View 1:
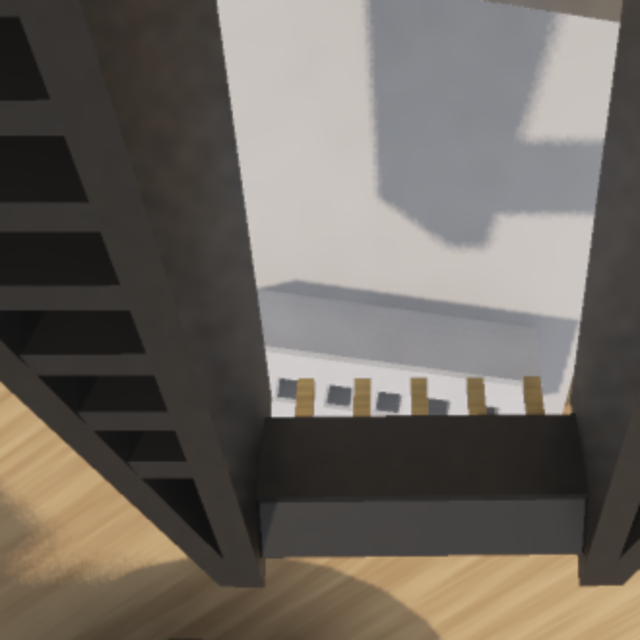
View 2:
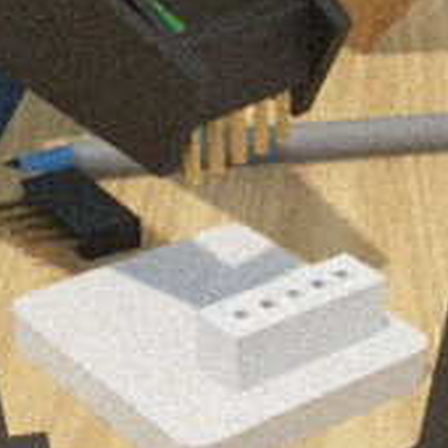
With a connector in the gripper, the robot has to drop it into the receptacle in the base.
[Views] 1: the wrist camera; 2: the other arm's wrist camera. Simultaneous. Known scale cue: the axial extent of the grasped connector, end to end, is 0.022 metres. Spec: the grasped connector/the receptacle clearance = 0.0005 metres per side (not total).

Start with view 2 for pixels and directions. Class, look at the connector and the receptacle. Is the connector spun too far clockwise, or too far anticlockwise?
anticlockwise
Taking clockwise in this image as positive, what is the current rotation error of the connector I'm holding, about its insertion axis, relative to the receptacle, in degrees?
-10°
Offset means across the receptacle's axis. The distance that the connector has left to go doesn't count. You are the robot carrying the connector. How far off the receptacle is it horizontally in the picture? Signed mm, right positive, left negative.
-8.8 mm
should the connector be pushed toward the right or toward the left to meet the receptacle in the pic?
toward the right
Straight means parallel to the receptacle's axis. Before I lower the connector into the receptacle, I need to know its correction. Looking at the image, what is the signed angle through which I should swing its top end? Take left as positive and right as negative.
-3°
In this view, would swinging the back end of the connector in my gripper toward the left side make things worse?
Yes
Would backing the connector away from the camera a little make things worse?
Yes
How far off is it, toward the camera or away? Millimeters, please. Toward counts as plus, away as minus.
-11.6 mm
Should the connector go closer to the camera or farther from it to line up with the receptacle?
Closer
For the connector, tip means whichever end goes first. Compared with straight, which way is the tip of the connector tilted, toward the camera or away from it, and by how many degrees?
Toward the camera, 3°
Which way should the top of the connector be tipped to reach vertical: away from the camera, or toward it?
toward
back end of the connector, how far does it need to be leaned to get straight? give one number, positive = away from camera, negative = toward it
-3°
